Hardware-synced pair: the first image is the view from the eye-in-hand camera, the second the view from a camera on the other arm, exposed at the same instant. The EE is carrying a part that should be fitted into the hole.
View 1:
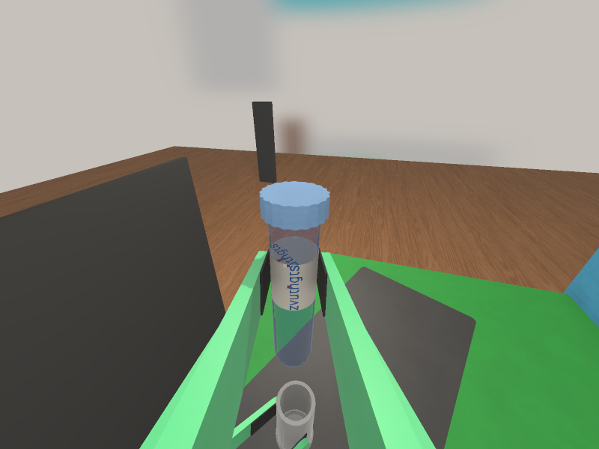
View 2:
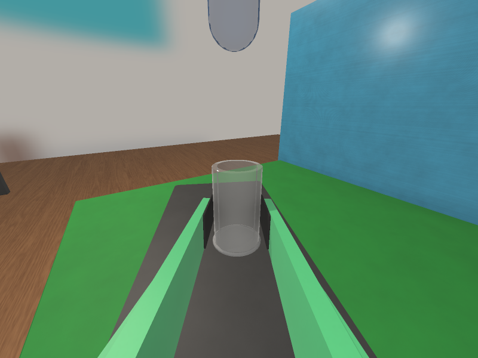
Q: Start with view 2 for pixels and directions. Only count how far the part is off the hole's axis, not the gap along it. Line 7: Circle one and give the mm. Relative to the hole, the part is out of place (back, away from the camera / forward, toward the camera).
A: Forward, toward the camera, 2.9 mm
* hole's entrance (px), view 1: x=295, y=401
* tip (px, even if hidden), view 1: x=292, y=356
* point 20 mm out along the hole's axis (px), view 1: x=296, y=389
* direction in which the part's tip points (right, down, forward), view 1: [-0.02, 0.88, 0.48]
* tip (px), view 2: x=234, y=50
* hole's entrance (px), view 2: x=237, y=165
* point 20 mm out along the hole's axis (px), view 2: x=237, y=135
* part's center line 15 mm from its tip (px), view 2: x=233, y=17
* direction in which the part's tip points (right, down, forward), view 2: [0.00, 0.94, 0.34]
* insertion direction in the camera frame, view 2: [-0.01, 0.94, 0.33]
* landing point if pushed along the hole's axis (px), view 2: x=233, y=166
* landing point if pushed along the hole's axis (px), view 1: x=291, y=401
